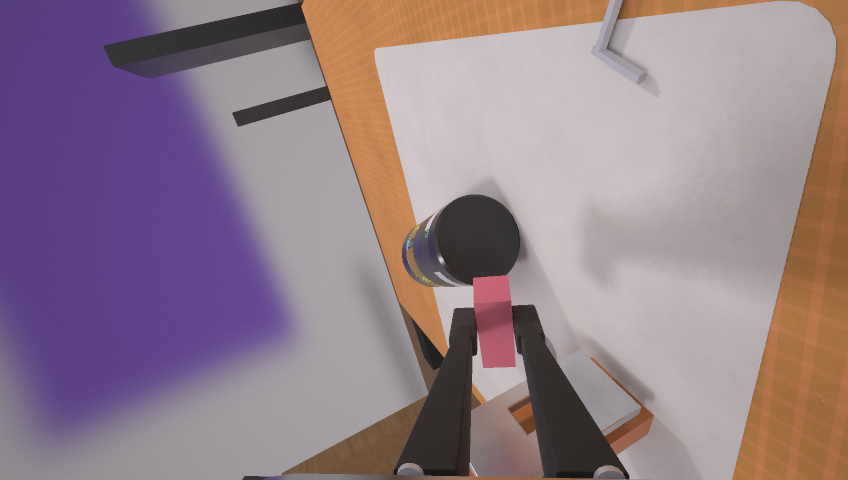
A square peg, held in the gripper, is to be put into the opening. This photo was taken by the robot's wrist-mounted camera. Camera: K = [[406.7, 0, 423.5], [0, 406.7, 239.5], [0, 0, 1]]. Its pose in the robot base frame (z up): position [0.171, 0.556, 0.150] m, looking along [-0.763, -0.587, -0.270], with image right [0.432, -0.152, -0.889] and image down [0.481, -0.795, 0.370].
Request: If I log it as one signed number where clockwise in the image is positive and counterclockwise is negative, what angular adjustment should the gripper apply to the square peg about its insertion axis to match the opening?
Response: -31°

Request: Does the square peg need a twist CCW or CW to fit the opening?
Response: It needs a 31° twist CCW.

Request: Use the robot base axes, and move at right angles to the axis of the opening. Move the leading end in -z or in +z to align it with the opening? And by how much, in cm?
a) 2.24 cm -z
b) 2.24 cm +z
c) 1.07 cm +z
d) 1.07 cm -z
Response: d

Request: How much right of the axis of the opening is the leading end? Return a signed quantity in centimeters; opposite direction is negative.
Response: -1.44

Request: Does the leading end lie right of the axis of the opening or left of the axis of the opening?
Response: left

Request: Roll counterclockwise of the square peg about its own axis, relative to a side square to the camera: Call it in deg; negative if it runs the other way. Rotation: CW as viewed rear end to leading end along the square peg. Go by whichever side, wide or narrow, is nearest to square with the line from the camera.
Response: -1

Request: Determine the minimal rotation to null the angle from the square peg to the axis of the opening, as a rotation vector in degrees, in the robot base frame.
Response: [-1, 0, 0]

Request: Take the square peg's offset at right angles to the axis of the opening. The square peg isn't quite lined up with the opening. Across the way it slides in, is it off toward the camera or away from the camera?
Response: away

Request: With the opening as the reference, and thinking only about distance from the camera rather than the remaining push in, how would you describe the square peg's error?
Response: Further from the camera than the target

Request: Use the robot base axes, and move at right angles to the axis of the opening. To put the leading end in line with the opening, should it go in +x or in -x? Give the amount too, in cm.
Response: +x, 0.99 cm

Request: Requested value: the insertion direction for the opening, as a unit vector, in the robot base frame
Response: [0.00, -1.00, 0.00]

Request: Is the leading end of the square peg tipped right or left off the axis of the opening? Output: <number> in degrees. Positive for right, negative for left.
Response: +1

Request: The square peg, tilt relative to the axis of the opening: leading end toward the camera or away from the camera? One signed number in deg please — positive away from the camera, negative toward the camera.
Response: +1

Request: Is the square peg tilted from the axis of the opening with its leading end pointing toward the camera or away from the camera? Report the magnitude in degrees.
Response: away, 1°

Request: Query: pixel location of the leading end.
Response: x=498, y=354

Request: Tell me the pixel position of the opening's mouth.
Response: x=530, y=412

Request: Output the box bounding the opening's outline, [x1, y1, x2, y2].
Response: [508, 393, 554, 434]

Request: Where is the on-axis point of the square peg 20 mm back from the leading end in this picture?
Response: x=495, y=325

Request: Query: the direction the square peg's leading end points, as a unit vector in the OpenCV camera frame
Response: [0.17, 0.78, 0.59]

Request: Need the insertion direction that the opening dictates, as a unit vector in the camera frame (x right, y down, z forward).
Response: [0.15, 0.79, 0.59]

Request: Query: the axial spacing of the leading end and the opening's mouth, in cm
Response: 4.46 cm

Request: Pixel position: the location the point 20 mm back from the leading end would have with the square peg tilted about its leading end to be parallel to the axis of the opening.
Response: x=496, y=324

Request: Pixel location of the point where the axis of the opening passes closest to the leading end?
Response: x=530, y=358

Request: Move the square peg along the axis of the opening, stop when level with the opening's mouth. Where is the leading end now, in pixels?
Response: x=502, y=407
